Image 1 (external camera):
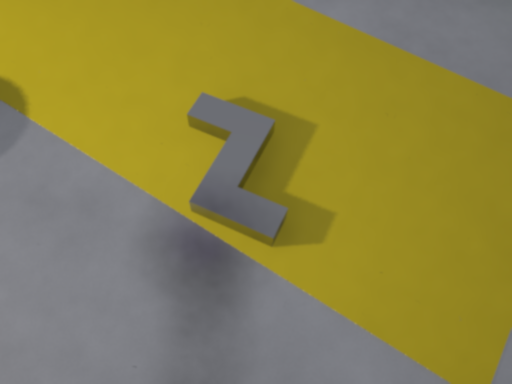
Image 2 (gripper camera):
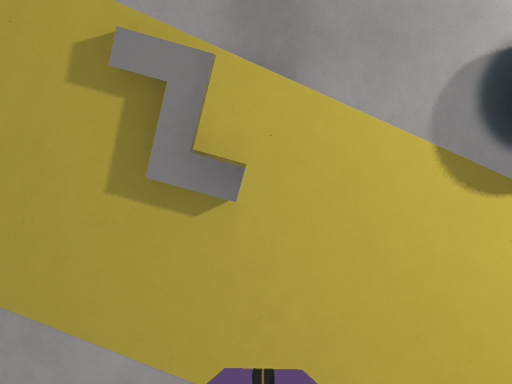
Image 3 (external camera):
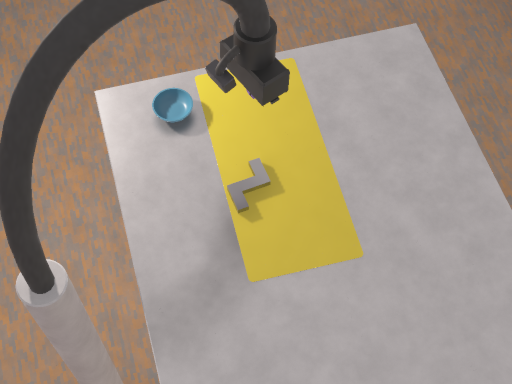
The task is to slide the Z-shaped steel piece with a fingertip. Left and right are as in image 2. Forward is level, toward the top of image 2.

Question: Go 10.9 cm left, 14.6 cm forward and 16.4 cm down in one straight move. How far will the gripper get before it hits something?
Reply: All the way
